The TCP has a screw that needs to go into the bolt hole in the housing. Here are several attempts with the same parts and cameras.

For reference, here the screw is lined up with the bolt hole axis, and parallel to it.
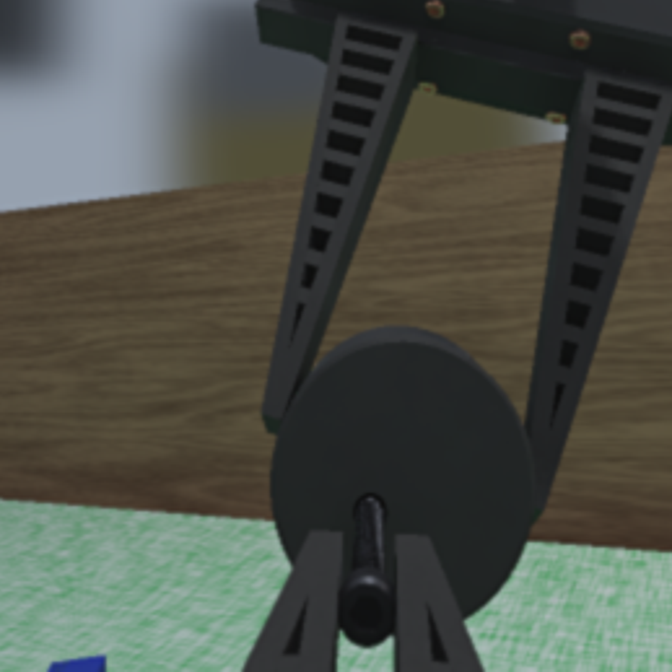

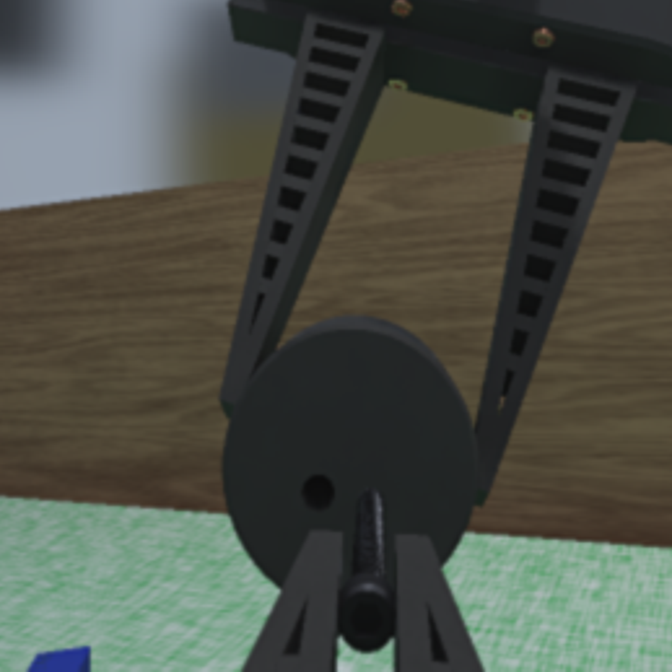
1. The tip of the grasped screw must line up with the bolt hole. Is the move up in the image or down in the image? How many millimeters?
0 mm
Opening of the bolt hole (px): [318, 493]
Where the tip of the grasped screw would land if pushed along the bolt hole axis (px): [371, 495]
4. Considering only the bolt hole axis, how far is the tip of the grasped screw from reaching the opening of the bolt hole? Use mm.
Hard to tell when looking along the axis: about 0 to 13 mm. A side view would help.
